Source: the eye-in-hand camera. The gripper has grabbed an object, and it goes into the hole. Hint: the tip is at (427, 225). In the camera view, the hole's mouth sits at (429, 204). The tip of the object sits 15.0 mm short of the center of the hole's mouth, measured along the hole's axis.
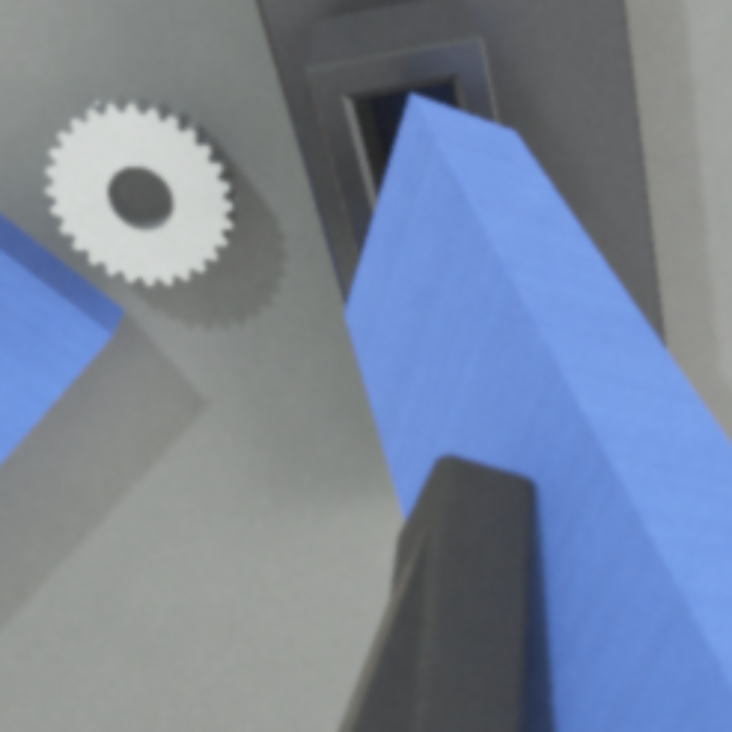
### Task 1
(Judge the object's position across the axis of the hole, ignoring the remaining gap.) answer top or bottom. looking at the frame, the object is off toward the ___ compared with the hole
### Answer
top

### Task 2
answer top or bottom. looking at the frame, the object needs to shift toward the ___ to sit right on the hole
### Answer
bottom

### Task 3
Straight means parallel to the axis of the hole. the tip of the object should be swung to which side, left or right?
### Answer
right
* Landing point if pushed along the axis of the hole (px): (423, 196)
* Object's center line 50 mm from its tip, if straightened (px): (444, 362)
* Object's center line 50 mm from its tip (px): (512, 412)
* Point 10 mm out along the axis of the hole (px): (431, 223)

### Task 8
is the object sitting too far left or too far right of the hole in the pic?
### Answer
too far left

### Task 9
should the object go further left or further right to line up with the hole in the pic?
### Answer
further right

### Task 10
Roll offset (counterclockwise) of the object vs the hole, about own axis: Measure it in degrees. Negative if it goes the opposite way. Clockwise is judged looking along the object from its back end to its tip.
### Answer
-31

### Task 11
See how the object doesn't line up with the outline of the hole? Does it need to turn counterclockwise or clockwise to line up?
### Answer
counterclockwise

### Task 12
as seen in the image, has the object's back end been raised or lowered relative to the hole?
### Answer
it's been lowered.

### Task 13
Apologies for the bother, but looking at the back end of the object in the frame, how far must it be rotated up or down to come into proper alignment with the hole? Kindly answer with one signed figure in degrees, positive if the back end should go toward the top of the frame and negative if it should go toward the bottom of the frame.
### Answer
+7°
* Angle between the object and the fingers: 22°
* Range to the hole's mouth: 18.2 cm
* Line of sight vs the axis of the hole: 15°
